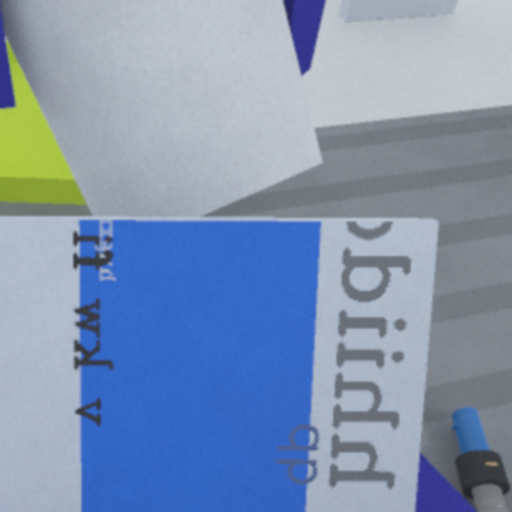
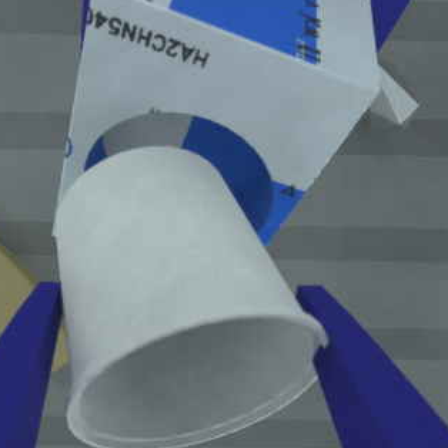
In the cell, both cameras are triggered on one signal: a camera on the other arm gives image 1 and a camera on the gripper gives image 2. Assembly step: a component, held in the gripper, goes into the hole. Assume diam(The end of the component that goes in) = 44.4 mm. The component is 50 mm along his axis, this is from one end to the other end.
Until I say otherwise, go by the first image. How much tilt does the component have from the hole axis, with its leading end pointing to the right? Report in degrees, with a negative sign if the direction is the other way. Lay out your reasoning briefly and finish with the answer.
Leading end at (212, 211)
30 mm back along its center line: (155, 56)
If it were straight, that would be at (217, 50)
The difference has a component of 60.7 px to the left
At about 5.26 px/mm, that's 60.7 / 5.26 = 11.5 mm
Its tail end leans asin(11.5 / 30) = 23° that way, so its leading end points to the right
Answer: 23

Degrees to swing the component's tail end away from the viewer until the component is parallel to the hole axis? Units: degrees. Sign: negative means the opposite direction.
10

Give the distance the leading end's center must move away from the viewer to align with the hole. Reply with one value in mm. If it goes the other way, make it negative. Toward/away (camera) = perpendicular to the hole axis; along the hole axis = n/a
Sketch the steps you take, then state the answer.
The first image: leading end at (212, 211), hole at (181, 257)
The second image: leading end at (143, 220), hole at (176, 196)
Let g be the gap along the axis, d the offset away from the first image's camera, and s the offset to the right in the first image
s ≈ 6.1 mm
In the first image it looks 9.0 mm out along the axis: 0.99 g - 0.11 d = 9.0
In the second image it looks 7.8 mm out along the axis: 0.69 g + 0.71 d - 0.15 s = 7.8
Solving: g = 9.4 mm, d = 3.1 mm
Answer: -3.1
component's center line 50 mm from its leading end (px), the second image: (201, 394)
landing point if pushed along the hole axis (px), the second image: (150, 195)
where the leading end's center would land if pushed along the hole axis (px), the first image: (211, 258)

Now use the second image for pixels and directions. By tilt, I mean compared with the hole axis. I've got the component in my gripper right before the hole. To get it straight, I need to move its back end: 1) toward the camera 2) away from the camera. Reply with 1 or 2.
2

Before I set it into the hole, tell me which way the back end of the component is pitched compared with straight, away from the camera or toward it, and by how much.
Toward the camera by 6°

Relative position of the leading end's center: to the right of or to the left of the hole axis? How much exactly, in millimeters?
left, 6.6 mm

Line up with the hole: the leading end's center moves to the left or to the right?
right

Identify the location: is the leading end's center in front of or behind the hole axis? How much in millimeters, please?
behind, 2.0 mm
